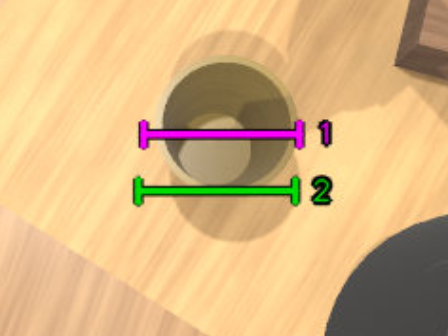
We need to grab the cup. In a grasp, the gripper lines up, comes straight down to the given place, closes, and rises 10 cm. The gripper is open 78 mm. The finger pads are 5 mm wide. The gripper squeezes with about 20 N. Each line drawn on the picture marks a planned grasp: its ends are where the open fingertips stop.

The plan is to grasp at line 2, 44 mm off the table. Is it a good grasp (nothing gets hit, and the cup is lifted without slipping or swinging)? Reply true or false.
false
